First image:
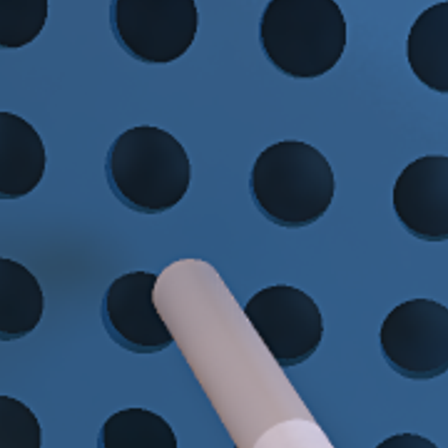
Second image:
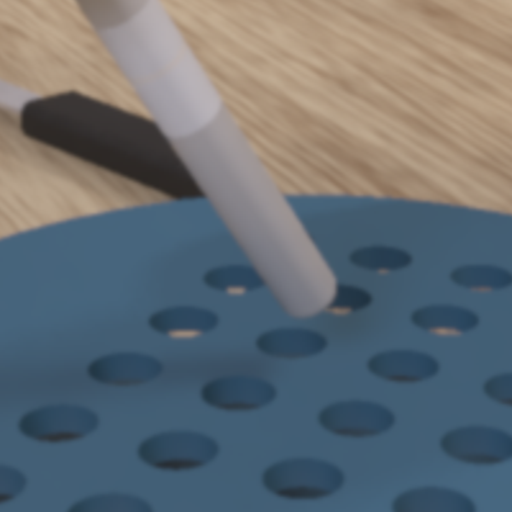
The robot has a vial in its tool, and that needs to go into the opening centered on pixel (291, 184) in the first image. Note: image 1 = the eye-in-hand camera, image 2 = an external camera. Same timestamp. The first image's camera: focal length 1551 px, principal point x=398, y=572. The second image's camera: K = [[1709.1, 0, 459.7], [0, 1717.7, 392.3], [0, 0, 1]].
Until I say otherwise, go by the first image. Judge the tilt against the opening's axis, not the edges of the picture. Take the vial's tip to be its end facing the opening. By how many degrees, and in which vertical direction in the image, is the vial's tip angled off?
20° up

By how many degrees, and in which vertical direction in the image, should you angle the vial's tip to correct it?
20° down

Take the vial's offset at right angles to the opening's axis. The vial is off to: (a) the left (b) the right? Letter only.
a

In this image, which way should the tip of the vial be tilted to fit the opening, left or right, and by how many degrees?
Right, 24 degrees

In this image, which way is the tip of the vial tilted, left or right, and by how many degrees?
Left, 24 degrees

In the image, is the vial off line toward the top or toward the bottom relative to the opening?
Toward the bottom

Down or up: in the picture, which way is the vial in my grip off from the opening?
down

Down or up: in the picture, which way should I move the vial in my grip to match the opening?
up
